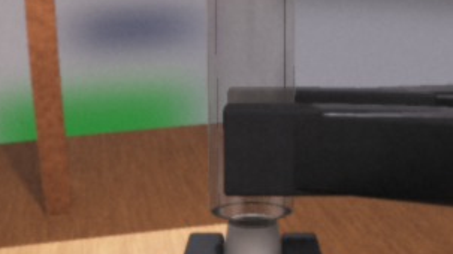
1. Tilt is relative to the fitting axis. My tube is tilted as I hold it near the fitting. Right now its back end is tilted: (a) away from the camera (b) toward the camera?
a
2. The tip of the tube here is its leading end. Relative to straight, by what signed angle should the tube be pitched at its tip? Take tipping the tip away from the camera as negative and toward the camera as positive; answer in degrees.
-3°
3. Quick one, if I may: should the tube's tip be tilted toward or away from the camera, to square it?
Away
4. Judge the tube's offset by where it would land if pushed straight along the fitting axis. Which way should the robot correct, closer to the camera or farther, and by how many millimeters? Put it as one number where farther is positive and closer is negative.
+1.7 mm
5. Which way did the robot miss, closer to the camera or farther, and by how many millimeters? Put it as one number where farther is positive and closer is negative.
-1.7 mm
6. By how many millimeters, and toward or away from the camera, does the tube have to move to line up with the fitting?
1.7 mm away from the camera.
